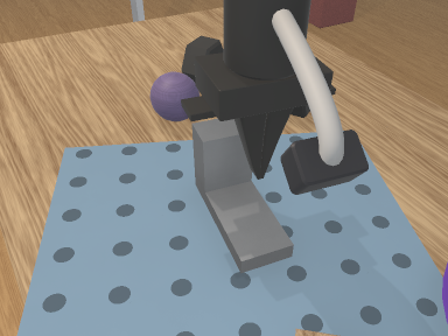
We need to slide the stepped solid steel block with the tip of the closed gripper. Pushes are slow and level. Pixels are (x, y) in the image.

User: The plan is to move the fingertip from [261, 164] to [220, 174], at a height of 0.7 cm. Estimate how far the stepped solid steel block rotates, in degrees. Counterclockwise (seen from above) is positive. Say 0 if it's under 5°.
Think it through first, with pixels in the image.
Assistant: In the image, it goes mostly left.
The center of mass is at [231, 182]. Projected to the push's height, it's at [231, 197].
The push's line passes above the center of mass.
Pushing left, above the center of mass, turns it counterclockwise.
Answer: 32
